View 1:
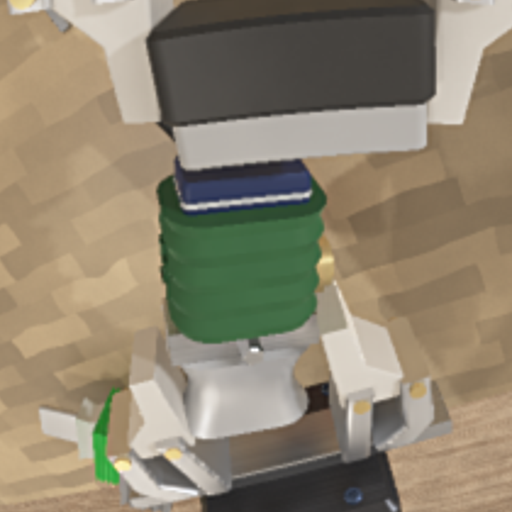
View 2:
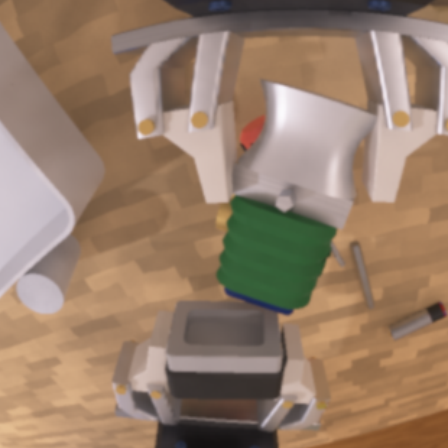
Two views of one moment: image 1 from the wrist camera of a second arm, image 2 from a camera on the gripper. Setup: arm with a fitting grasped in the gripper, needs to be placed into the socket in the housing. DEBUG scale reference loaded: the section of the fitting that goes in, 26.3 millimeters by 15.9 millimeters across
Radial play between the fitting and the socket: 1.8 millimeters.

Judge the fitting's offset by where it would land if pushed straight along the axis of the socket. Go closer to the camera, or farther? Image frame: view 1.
Closer.
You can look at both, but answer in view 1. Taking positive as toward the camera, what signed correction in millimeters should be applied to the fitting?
+9.0 mm
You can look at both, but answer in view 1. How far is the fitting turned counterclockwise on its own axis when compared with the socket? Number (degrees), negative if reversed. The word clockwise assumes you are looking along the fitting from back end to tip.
-17
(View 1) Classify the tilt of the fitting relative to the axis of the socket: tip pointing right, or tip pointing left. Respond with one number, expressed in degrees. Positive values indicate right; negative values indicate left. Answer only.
+9
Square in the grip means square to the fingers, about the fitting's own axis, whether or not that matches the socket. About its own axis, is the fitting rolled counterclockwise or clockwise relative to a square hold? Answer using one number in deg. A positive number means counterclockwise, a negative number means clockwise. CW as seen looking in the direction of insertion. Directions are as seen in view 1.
-10
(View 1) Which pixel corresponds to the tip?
[240, 161]
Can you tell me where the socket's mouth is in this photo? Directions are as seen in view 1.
[302, 125]
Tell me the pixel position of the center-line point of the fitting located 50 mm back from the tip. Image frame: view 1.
[240, 343]
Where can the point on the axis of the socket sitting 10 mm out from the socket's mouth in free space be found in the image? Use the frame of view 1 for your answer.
[307, 173]
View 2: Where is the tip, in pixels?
[261, 294]
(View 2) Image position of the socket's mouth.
[225, 326]
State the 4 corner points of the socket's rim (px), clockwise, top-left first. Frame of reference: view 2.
[188, 308], [264, 310], [266, 346], [182, 344]
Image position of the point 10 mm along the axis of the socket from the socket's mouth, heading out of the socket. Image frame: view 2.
[225, 305]
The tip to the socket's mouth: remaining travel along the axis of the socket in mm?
9.6 mm
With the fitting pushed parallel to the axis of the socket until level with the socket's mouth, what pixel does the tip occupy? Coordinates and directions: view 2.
[260, 313]
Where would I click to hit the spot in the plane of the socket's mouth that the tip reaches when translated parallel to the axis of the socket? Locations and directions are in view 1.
[233, 118]
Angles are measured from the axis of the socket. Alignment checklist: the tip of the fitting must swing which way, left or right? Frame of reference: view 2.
right
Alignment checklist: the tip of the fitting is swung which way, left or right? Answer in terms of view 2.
left
